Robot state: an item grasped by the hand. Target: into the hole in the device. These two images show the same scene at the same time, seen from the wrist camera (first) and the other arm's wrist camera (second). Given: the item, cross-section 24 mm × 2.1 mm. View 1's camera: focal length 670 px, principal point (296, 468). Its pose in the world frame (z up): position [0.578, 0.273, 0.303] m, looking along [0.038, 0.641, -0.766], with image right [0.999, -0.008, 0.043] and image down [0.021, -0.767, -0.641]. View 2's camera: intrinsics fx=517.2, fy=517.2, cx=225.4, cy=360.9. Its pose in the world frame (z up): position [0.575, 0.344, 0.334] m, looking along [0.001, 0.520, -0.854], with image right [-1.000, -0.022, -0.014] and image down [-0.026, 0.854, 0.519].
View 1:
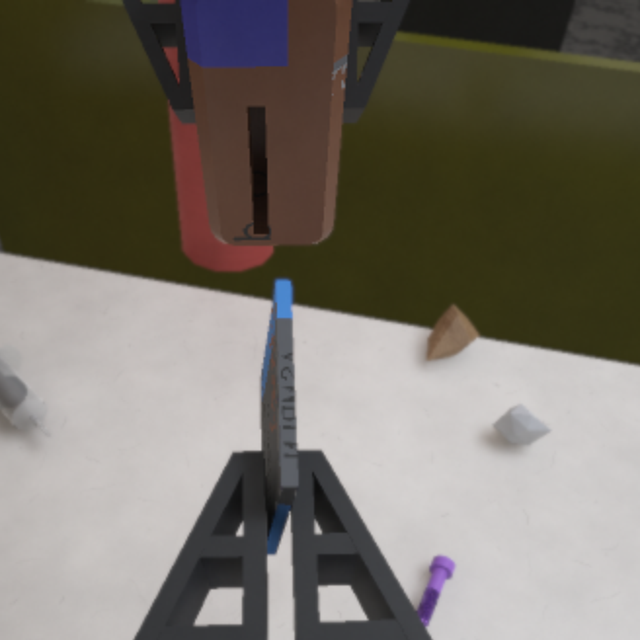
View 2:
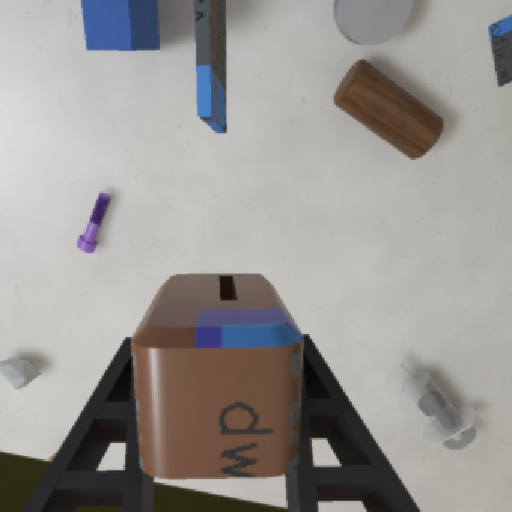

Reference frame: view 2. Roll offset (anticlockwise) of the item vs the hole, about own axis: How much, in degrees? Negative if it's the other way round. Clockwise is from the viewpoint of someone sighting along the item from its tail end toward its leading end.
-7
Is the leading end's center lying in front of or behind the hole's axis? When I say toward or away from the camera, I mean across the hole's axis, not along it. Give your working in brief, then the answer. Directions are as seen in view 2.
View 2: leading end at (214, 126), hole at (227, 286)
View 1: leading end at (274, 333), hole at (259, 176)
Let g be the gap along the axis, d the offset away from view 2's camera, and s the offset to the right in view 2
s ≈ -2.0 mm
In view 2 it looks 27.4 mm out along the axis: 0.98 g + 0.18 d = 27.4
In view 1 it looks 22.3 mm out along the axis: 0.64 g + 0.77 d + 0.01 s = 22.3
Solving: g = 26.7 mm, d = 6.8 mm
So: Behind
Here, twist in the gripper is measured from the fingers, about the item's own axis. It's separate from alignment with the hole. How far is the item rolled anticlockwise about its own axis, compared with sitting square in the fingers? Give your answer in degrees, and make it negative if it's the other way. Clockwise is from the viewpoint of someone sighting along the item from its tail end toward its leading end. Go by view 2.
-7
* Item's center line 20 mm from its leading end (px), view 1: (276, 446)
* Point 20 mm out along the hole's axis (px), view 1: (259, 268)
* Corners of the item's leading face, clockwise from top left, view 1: (276, 278), (291, 279), (272, 378), (260, 377)
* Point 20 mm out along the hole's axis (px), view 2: (226, 164)
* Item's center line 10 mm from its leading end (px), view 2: (213, 60)
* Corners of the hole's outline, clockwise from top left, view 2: (219, 275), (232, 275), (237, 300), (220, 300)
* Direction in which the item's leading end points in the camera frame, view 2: [0.01, 0.95, 0.32]
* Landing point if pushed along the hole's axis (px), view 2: (216, 279)
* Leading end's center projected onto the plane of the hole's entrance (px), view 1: (271, 210)
